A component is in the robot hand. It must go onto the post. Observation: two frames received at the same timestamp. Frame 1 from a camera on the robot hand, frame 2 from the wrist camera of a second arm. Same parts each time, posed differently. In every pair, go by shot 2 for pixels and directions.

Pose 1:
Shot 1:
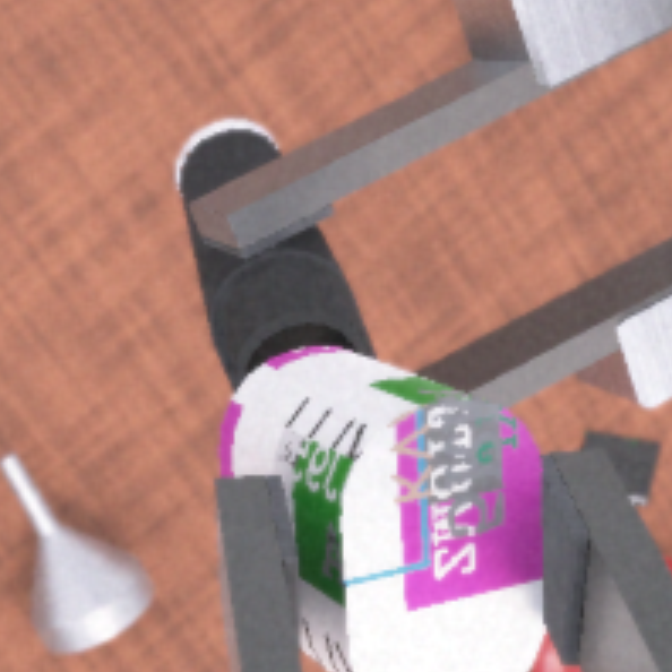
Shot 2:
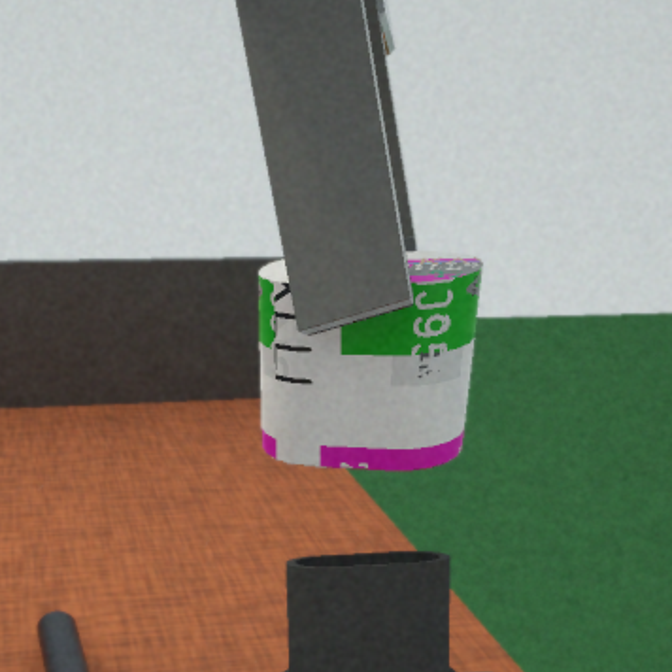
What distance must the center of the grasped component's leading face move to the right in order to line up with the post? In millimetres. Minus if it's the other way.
0.9
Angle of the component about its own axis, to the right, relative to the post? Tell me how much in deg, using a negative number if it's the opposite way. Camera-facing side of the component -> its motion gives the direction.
-17.7
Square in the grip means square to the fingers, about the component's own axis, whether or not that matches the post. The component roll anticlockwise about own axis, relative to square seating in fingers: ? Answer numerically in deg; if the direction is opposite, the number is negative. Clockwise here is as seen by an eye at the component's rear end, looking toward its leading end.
1.1
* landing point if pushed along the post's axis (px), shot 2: [361, 556]

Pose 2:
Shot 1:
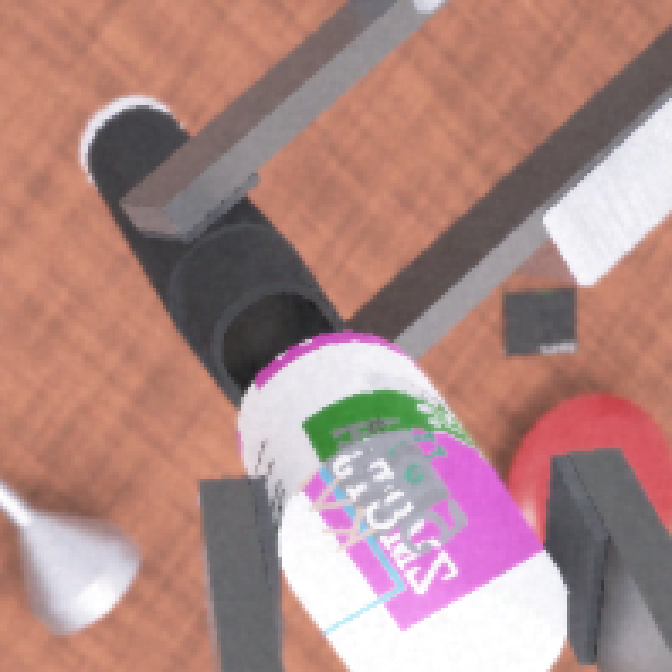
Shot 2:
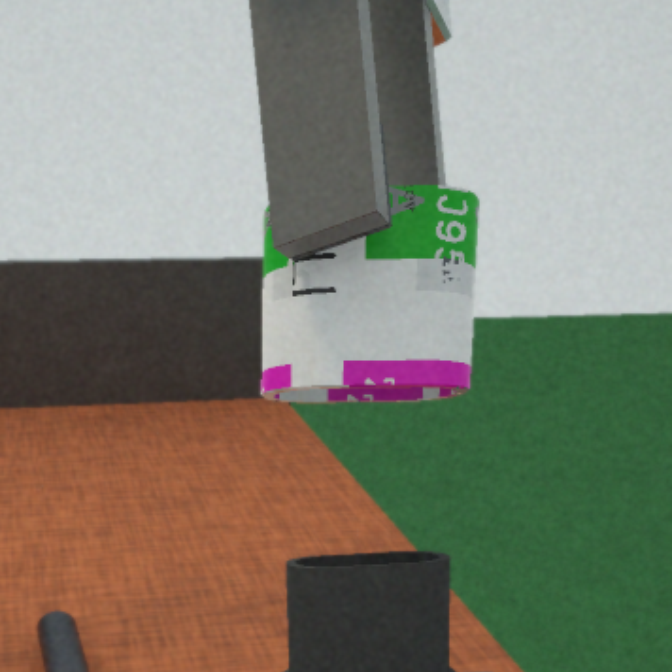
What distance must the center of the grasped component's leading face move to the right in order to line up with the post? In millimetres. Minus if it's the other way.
0.3
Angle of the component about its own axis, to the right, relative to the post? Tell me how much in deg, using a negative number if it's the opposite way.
-0.6
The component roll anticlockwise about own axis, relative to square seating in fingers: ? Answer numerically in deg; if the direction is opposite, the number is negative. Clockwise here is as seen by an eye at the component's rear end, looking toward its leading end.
29.0
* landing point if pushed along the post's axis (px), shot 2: [364, 559]

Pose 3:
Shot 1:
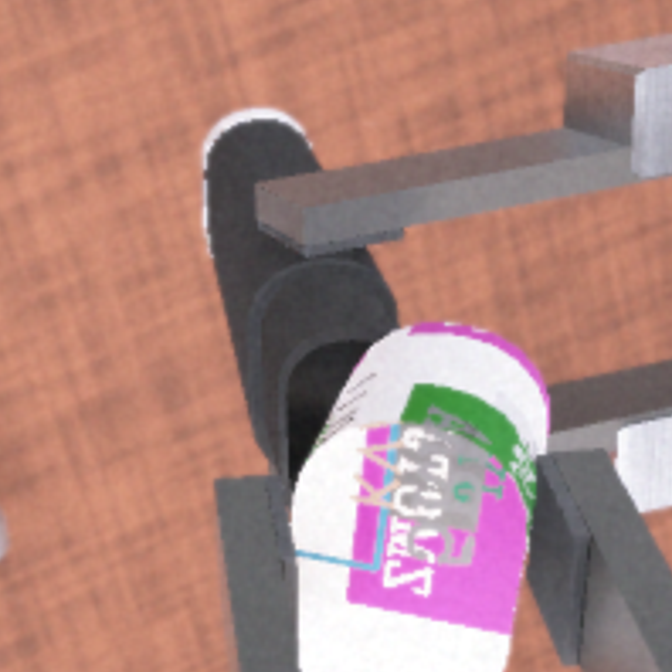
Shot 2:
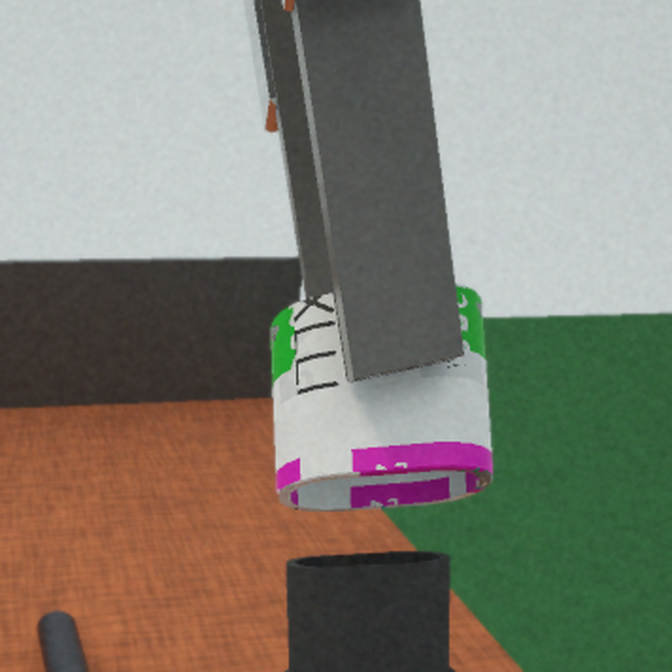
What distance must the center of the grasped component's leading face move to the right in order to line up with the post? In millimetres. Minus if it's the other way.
-2.8
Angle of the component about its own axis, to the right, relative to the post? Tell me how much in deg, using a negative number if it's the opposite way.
-7.4
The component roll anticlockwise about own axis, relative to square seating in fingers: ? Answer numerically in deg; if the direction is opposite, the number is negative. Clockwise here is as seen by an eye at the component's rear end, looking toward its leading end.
-7.5
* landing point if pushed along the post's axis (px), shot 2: [382, 565]
